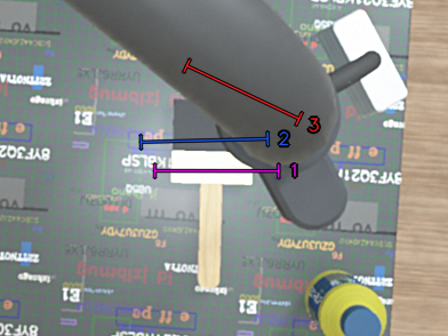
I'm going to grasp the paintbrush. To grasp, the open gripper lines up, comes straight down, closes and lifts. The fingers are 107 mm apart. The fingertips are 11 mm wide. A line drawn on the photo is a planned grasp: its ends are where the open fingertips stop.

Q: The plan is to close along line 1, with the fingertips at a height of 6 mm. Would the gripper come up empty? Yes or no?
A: No
